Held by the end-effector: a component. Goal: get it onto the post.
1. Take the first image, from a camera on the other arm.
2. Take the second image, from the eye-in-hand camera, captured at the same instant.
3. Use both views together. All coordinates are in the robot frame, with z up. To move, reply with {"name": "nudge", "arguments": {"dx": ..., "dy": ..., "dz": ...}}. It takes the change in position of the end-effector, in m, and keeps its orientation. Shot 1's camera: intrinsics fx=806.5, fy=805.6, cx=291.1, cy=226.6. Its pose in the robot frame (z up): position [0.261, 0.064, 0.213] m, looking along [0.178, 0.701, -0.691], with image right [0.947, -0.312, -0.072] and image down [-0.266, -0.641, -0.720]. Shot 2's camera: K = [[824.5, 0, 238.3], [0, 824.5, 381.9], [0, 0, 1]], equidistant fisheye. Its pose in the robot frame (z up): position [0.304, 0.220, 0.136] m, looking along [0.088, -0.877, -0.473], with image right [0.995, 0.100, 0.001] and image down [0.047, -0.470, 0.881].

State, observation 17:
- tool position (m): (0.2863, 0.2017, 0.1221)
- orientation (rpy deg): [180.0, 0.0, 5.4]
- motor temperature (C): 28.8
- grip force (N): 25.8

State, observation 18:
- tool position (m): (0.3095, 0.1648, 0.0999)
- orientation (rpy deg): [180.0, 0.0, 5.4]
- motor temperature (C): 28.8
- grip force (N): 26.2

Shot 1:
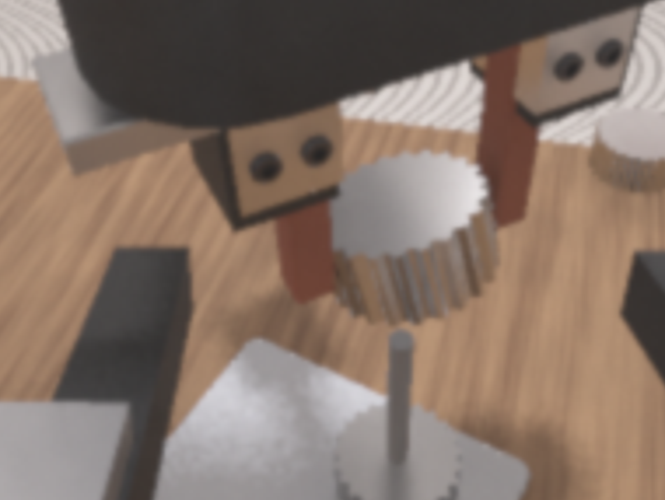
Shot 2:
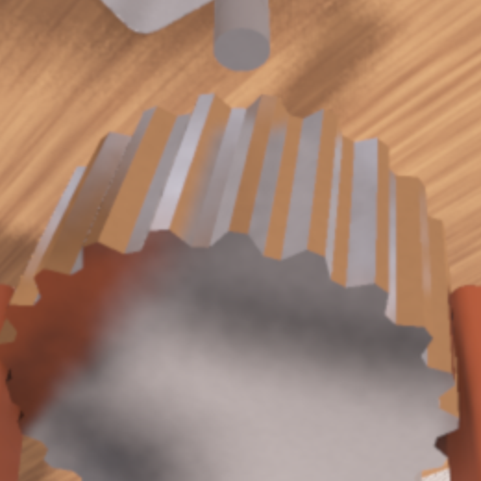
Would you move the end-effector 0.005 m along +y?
{"name": "nudge", "arguments": {"dx": 0.0000, "dy": 0.0050, "dz": 0.0000}}
